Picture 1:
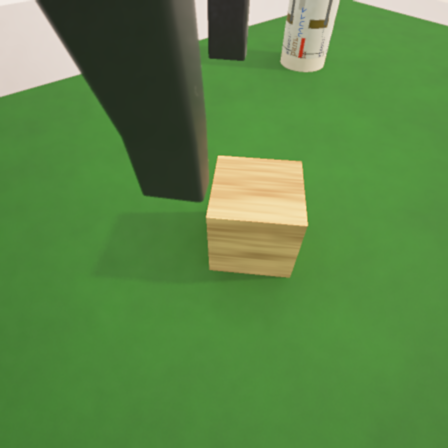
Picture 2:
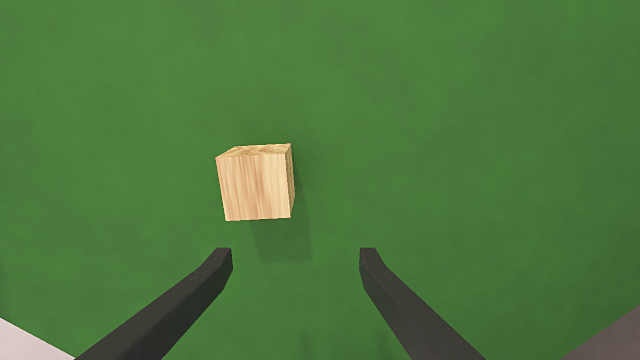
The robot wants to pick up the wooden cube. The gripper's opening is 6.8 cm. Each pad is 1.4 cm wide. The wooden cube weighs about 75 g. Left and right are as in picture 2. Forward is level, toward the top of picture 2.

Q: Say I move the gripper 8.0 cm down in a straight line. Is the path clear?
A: No
